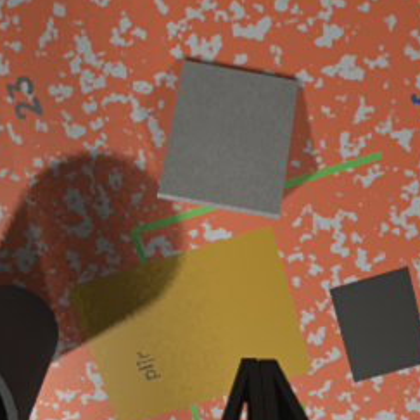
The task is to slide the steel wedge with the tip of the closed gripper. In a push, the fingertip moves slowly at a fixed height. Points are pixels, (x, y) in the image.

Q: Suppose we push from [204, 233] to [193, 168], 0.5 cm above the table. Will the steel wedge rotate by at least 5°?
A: Yes
